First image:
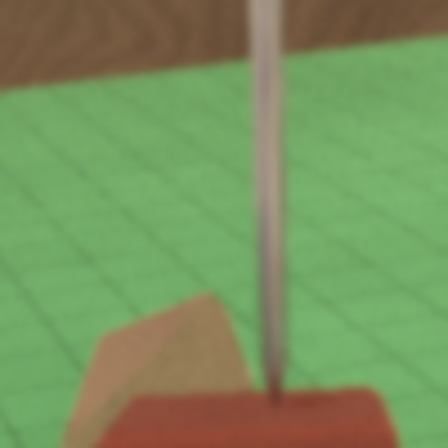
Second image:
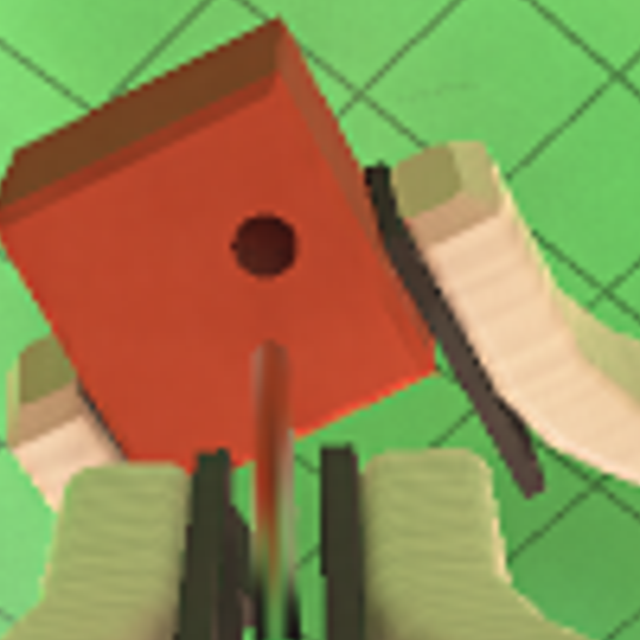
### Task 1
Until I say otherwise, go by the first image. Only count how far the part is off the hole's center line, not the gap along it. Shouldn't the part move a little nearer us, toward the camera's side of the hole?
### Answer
No
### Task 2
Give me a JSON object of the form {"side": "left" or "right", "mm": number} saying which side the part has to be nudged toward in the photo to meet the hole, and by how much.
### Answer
{"side": "right", "mm": 3.1}
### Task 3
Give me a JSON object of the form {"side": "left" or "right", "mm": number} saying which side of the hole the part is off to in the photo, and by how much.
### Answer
{"side": "left", "mm": 3.1}
